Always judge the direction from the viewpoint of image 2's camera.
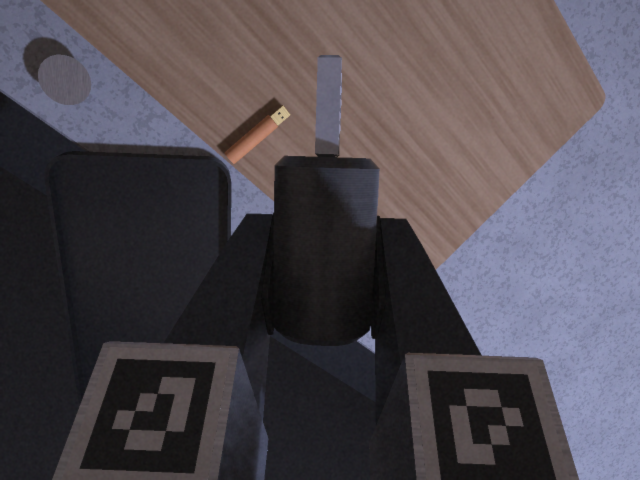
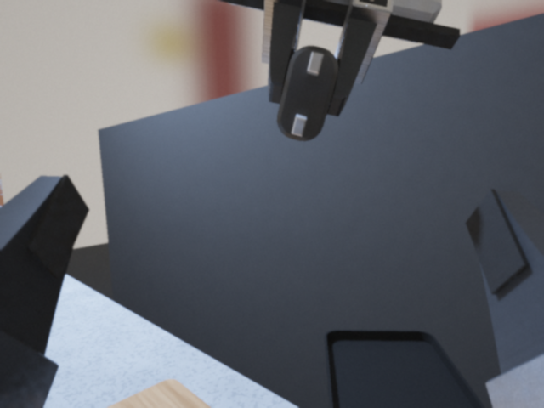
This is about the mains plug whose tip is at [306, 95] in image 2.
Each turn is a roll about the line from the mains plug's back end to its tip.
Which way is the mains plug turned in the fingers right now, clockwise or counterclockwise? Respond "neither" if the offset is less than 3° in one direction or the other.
neither
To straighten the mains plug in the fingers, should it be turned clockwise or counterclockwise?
counterclockwise
